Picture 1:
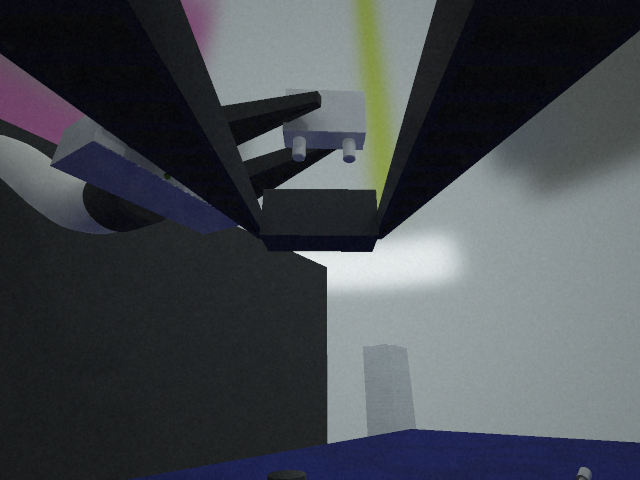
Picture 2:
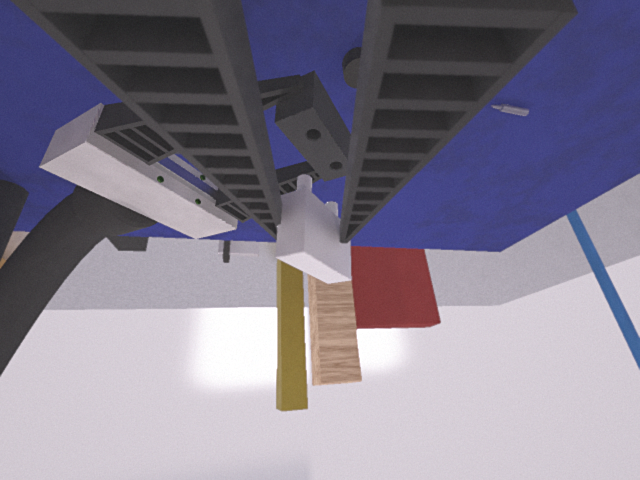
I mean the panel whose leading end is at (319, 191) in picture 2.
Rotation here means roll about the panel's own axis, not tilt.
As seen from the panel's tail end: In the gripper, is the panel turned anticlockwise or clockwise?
Anticlockwise
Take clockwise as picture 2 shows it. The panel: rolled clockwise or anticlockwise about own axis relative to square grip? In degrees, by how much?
Anticlockwise, 30 degrees
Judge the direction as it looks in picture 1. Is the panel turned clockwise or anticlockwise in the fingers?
Clockwise
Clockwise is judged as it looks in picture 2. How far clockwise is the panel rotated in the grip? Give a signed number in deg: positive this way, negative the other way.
-30
